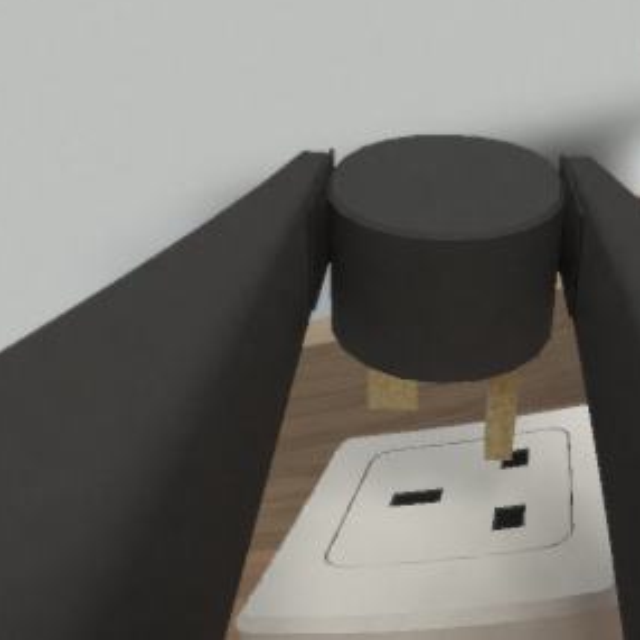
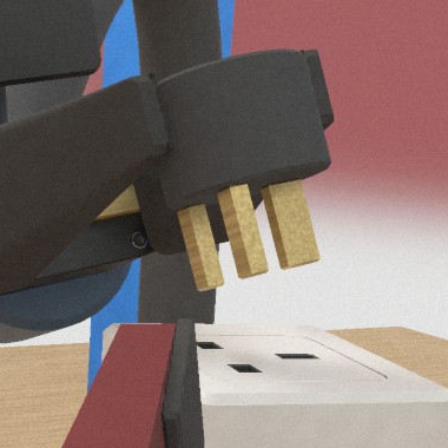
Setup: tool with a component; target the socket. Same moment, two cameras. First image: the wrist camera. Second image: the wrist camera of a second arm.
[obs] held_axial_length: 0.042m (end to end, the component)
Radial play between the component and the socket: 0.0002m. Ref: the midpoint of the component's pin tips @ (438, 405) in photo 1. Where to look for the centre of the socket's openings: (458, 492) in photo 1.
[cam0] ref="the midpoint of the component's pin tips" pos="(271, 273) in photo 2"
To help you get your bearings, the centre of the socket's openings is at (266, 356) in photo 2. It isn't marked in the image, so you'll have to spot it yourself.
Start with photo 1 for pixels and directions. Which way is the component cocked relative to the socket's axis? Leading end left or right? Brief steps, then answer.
Leading end at (438, 405)
30 mm back along its center line: (444, 250)
If it were straight, that would be at (402, 235)
The difference has a component of 36.6 px right
At about 6.41 px/mm, that's 36.6 / 6.41 = 5.7 mm
Its rear end leans asin(5.7 / 30) = 11° that way, so its leading end points left
=> left
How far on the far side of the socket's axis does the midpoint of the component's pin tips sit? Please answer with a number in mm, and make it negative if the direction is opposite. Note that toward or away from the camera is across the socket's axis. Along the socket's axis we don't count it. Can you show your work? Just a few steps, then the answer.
Photo 1: leading end at (438, 405), socket at (458, 492)
Photo 2: leading end at (271, 273), socket at (266, 356)
Let g be the gap along the axis, d the offset away from photo 1's camera, and s the offset to the right in photo 1
s ≈ -0.2 mm
In photo 1 it looks 15.3 mm out along the axis: 0.89 g + 0.46 d = 15.3
In photo 2 it looks 17.9 mm out along the axis: 0.98 g - 0.17 d - 0.12 s = 17.9
Solving: g = 18.0 mm, d = -1.5 mm
=> -1.5
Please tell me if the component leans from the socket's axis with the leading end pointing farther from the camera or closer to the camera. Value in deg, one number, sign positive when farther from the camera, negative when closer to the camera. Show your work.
If it were straight, the component would be seen about 69° from end-on
It's seen about 51° from end-on
Its rear end leans 69 - 51 = 18° closer to the camera, so its leading end points farther from the camera
=> 18
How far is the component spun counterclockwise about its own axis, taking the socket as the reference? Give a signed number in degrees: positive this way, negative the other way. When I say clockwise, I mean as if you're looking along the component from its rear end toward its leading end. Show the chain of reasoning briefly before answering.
Across its leading end, its midline runs from (369, 402) to (507, 407)
Matched to the socket, that would run from (370, 399) to (507, 410)
So it's rolled about 4° counterclockwise
=> 4
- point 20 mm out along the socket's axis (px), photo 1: (436, 391)
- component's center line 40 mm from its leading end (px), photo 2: (223, 87)
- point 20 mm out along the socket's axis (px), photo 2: (274, 264)
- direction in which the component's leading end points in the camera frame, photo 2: [0.25, 0.96, 0.11]
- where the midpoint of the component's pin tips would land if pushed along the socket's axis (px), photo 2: (263, 355)
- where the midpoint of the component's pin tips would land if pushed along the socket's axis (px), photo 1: (457, 496)
